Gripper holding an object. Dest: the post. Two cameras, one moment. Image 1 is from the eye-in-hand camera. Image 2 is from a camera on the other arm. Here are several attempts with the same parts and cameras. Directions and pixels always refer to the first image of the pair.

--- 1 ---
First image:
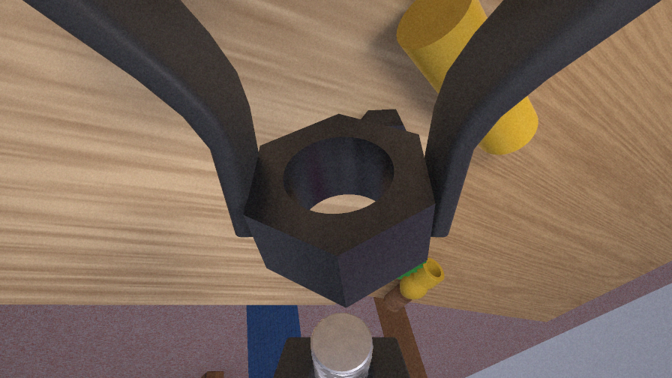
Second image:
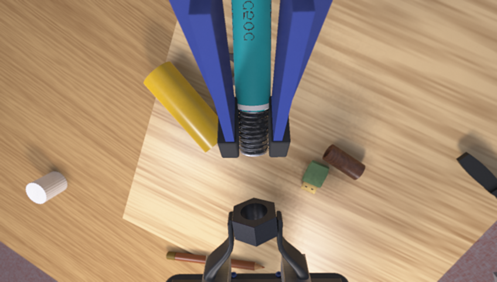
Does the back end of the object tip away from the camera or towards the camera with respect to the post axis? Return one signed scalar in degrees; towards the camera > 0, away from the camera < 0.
1
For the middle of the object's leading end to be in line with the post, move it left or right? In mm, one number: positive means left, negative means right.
1
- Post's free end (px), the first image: (341, 340)
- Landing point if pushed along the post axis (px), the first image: (344, 331)
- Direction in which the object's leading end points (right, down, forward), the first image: [0.09, 0.69, 0.72]

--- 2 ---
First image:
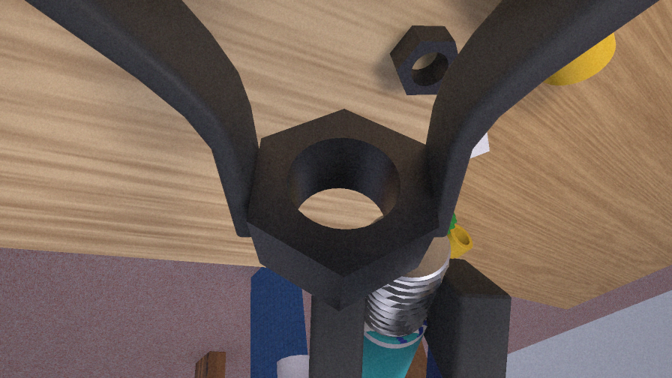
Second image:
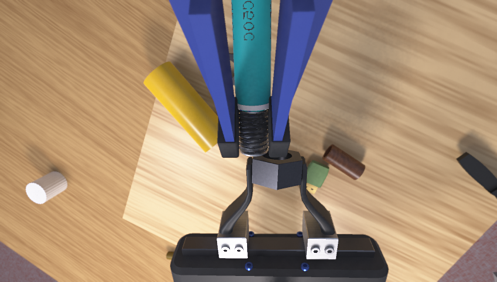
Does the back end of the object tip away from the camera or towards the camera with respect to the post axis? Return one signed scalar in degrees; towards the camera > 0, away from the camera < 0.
8
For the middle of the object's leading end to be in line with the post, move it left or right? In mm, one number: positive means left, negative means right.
-12
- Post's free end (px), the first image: (407, 241)
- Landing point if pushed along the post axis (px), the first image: (339, 236)
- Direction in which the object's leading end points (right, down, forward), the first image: [-0.05, 0.57, 0.82]

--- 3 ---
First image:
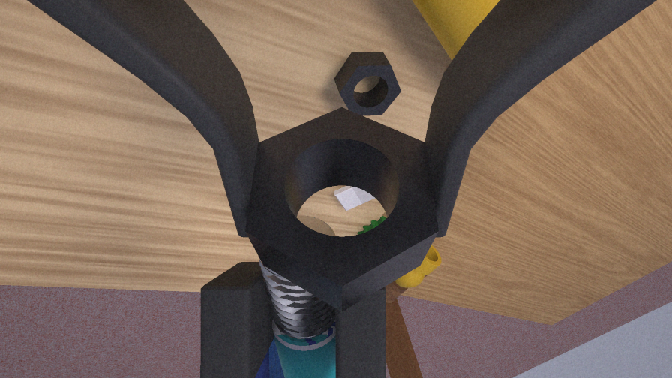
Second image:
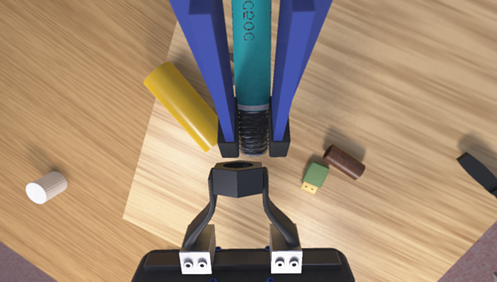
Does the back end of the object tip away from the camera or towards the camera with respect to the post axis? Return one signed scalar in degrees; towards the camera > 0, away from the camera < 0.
17
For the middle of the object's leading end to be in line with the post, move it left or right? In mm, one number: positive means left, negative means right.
8
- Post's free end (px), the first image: (297, 242)
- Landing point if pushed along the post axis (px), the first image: (342, 251)
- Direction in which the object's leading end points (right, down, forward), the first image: [0.00, 0.51, 0.86]

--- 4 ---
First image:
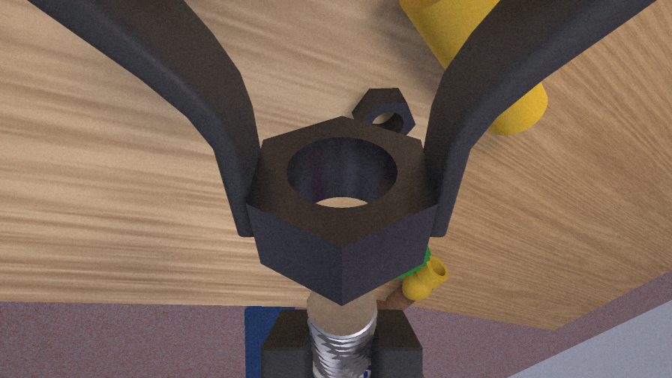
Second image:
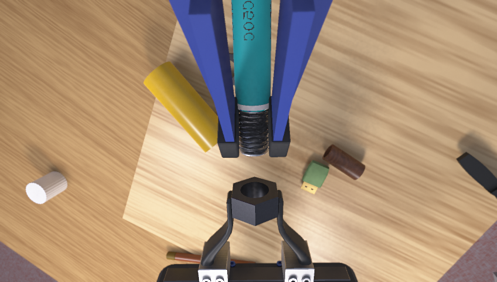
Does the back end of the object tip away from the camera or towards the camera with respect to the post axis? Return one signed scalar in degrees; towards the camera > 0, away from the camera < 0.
0
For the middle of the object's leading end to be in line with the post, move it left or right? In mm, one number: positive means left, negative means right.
0
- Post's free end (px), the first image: (341, 304)
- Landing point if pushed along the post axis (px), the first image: (341, 304)
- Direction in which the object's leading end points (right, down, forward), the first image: [0.00, 0.73, 0.68]

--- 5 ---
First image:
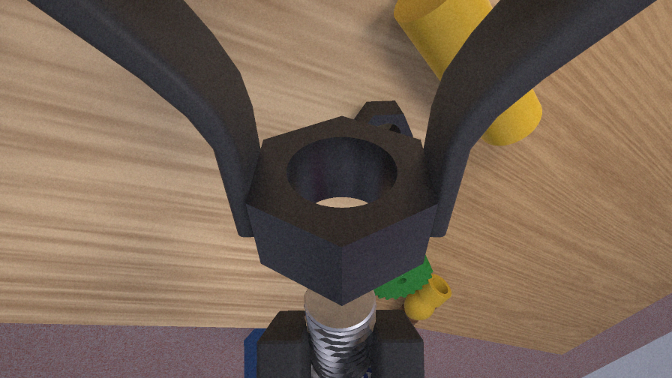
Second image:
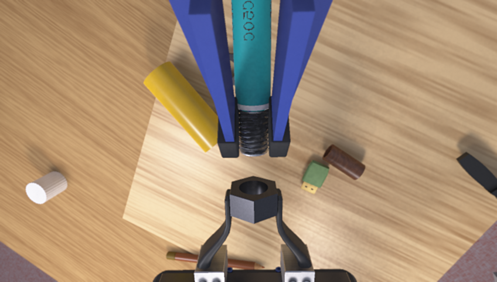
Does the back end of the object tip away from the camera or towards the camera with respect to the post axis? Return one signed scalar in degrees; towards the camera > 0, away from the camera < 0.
4
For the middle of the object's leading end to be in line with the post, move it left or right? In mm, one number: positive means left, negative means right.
1
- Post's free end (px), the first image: (339, 297)
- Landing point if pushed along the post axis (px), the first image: (342, 304)
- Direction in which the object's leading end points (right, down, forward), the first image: [0.00, 0.73, 0.68]

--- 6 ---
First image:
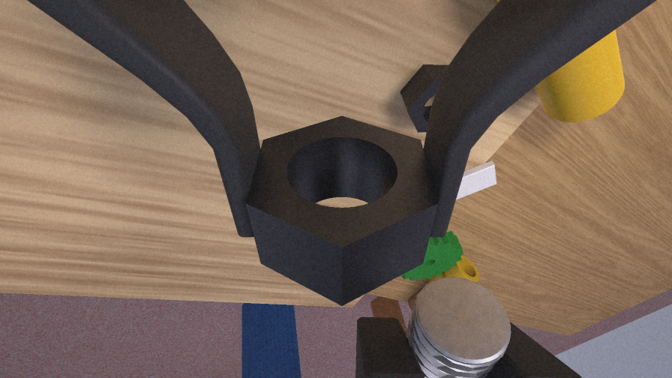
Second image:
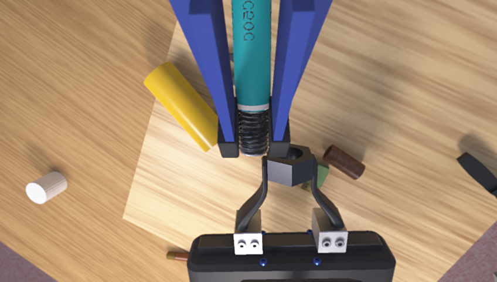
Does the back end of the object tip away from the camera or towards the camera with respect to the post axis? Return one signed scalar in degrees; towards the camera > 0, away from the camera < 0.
0
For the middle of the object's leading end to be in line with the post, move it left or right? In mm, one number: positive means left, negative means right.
-23
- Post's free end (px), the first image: (463, 314)
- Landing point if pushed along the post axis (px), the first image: (341, 255)
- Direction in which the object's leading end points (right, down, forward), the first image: [0.00, 0.73, 0.68]
